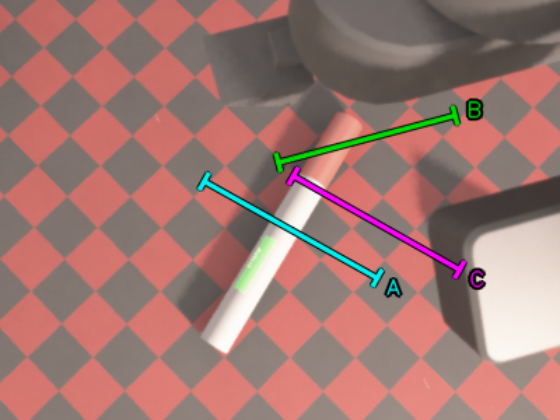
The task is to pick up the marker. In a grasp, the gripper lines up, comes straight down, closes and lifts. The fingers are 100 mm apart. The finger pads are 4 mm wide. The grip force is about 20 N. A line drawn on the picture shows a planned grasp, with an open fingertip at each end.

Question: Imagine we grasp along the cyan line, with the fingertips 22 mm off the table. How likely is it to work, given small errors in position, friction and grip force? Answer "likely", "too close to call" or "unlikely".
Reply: unlikely
